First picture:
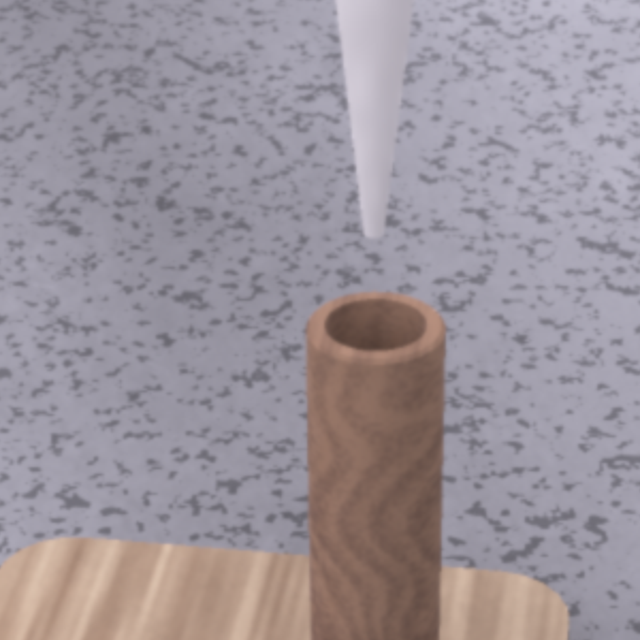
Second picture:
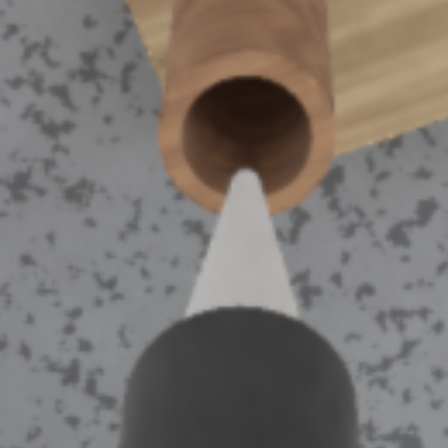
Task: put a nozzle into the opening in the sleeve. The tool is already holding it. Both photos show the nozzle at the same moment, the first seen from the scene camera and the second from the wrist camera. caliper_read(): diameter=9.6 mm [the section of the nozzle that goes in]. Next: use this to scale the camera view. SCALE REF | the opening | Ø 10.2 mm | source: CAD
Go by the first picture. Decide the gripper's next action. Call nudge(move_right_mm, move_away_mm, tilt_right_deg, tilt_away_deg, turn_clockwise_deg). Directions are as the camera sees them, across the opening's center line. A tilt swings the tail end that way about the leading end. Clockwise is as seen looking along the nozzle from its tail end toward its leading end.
nudge(0.2, -0.1, 0, 0, 0)
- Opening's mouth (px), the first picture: [375, 324]
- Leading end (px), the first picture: [373, 233]
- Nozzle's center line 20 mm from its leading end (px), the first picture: [374, 40]
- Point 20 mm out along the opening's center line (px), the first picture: [376, 140]
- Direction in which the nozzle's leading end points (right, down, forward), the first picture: [0.01, 0.81, 0.59]
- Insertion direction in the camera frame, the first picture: [0.01, 0.81, 0.59]
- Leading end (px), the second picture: [245, 182]
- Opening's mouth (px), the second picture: [246, 137]
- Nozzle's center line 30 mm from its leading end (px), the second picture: [241, 361]
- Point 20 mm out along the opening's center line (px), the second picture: [244, 237]
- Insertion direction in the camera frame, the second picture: [0.01, -0.41, 0.91]
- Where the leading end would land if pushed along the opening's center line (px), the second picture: [247, 135]
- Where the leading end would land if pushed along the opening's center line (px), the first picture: [373, 324]
